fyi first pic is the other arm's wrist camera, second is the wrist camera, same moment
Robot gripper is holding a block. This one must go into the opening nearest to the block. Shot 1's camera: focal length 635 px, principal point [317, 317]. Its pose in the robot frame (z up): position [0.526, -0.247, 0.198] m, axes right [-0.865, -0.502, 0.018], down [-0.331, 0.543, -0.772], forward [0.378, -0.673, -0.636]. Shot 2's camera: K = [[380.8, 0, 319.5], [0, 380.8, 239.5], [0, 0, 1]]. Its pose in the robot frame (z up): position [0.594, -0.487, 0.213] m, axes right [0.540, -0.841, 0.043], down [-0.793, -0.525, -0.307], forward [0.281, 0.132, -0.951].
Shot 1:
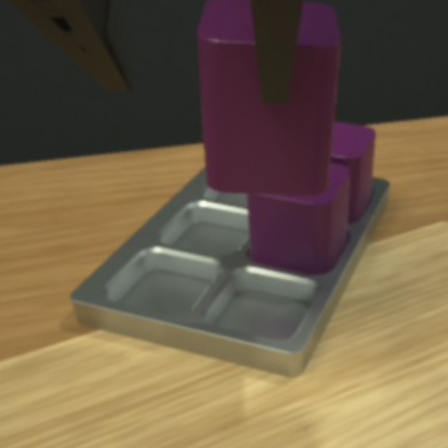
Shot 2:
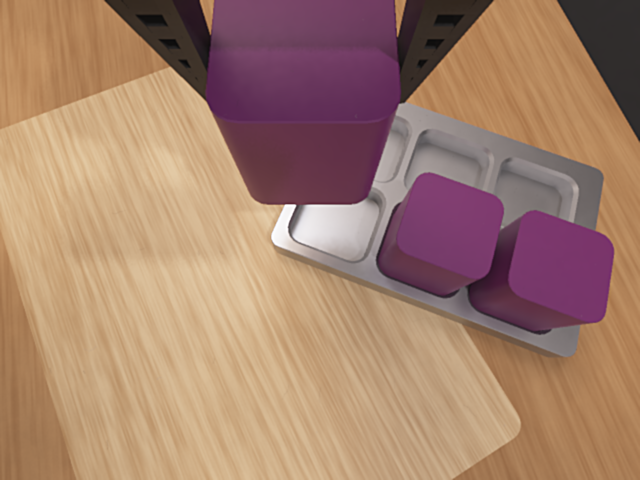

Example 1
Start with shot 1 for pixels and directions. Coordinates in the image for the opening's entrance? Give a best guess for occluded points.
[262, 300]
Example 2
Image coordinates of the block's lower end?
[268, 164]
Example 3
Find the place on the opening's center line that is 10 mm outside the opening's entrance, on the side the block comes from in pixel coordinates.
[261, 285]
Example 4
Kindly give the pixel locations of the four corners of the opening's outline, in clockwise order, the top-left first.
[238, 266], [321, 283], [289, 340], [198, 318]
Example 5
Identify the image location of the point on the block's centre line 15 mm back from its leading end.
[268, 129]
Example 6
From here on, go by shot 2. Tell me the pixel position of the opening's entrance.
[337, 214]
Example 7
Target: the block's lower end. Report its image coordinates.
[309, 148]
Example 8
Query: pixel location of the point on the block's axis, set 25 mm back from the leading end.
[307, 111]
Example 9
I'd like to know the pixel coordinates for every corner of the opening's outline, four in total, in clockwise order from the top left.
[315, 168], [387, 194], [361, 264], [285, 235]
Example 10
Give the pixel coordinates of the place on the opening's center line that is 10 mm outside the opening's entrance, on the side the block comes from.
[339, 208]
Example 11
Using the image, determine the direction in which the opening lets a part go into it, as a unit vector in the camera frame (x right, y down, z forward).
[-0.04, 0.31, 0.95]
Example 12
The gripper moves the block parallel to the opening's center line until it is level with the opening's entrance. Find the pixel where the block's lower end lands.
[307, 223]
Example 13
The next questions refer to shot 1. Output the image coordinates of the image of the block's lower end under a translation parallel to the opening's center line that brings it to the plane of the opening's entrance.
[273, 323]
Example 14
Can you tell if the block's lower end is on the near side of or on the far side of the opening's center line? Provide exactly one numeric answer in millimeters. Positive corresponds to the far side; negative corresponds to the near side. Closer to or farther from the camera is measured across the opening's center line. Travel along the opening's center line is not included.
-18.8
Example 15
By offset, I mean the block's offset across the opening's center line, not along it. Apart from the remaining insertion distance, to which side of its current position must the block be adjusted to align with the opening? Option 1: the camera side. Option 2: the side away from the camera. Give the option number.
2
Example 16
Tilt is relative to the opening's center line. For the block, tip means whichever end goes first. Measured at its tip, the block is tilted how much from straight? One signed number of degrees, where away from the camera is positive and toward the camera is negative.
+3°
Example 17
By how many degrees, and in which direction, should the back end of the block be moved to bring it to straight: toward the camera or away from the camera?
3°, away from the camera
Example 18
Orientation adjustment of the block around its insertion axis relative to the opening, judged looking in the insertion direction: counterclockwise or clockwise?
clockwise
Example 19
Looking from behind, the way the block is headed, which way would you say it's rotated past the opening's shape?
Counterclockwise.
